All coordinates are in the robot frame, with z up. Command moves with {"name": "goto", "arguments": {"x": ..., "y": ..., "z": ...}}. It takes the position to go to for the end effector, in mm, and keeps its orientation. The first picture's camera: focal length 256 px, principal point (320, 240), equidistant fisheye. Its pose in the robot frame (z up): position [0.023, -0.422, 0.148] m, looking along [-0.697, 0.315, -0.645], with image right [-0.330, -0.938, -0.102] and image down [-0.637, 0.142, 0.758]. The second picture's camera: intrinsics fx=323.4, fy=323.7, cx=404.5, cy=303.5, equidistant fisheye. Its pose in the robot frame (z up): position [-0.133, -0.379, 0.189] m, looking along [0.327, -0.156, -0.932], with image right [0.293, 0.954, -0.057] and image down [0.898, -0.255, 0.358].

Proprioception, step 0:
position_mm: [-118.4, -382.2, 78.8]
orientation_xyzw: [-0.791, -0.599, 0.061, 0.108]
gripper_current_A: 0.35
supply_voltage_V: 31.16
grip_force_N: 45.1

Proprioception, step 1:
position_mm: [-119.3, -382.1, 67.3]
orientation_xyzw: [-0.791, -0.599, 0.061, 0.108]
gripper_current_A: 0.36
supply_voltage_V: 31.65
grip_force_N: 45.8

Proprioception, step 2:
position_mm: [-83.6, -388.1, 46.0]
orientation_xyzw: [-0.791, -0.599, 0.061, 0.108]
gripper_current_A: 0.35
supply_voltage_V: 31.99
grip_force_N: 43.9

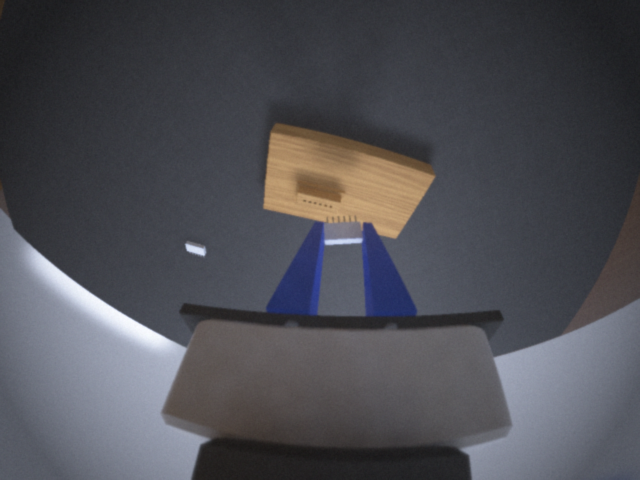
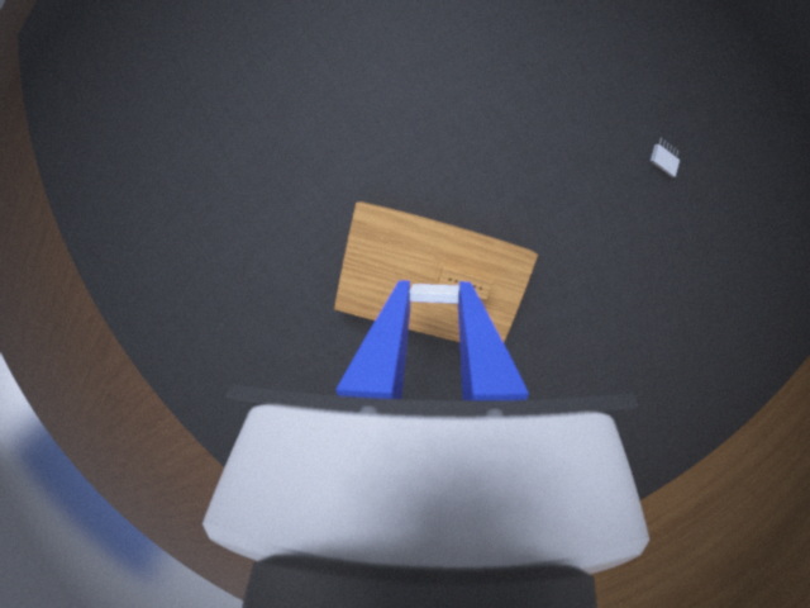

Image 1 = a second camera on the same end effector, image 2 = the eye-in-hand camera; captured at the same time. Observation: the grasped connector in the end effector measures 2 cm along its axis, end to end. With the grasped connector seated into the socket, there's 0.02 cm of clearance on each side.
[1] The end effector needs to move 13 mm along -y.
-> {"name": "goto", "arguments": {"x": -83.6, "y": -401.1, "z": 46.0}}

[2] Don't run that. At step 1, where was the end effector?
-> [-119.3, -382.1, 67.3]

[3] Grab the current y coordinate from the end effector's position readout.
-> -388.1 mm

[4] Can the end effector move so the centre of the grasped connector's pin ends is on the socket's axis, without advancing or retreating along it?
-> {"name": "goto", "arguments": {"x": -77.1, "y": -373.7, "z": 46.0}}
